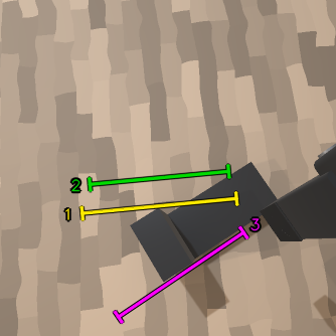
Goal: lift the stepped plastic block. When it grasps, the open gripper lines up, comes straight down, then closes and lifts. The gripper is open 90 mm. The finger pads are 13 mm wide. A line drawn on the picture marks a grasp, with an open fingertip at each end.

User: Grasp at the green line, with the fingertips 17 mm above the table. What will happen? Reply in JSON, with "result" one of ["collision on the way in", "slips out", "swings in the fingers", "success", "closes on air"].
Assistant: {"result": "closes on air"}
